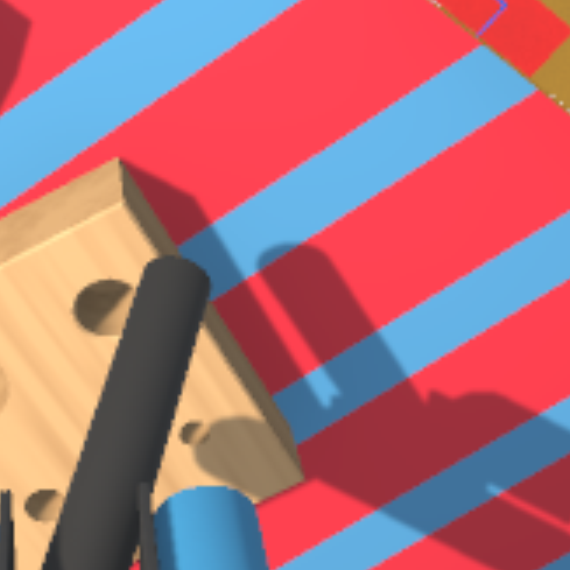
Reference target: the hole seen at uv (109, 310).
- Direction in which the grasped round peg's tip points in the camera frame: [0.21, -0.70, 0.68]
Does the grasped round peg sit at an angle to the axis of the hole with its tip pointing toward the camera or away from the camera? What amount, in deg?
15° toward
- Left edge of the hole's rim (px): x=75, y=314
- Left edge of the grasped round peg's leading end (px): x=147, y=274
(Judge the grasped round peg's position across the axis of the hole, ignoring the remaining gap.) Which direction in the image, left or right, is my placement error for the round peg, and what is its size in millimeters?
Right, 11 mm
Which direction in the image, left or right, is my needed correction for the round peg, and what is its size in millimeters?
Left, 11 mm
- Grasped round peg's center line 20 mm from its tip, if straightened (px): x=190, y=352
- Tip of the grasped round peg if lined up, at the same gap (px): x=112, y=347
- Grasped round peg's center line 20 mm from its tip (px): x=145, y=379
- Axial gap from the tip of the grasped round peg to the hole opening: 11 mm
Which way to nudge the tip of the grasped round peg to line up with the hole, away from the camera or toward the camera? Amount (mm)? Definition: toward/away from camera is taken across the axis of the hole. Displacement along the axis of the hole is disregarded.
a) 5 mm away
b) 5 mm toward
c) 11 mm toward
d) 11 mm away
d
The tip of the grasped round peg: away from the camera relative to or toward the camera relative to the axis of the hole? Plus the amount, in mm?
11 mm toward
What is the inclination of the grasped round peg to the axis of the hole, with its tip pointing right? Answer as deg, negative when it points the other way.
19
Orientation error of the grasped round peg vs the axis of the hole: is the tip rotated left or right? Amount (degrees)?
19° right
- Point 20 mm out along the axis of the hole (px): x=115, y=382
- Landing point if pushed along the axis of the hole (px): x=171, y=242
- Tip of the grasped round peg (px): x=177, y=278
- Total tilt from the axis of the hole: 24°
